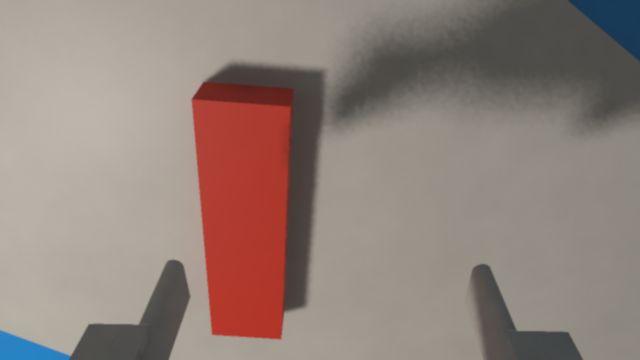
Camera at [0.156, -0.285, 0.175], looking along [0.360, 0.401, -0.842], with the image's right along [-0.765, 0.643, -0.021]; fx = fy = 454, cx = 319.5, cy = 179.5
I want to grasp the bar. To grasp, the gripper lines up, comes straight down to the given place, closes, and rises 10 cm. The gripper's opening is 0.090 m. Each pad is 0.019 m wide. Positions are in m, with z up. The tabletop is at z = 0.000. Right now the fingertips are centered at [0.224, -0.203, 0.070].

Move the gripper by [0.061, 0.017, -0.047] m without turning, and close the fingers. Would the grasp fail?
Yes.

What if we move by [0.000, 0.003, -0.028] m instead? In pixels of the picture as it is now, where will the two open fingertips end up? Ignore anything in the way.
[213, 231] and [453, 234]
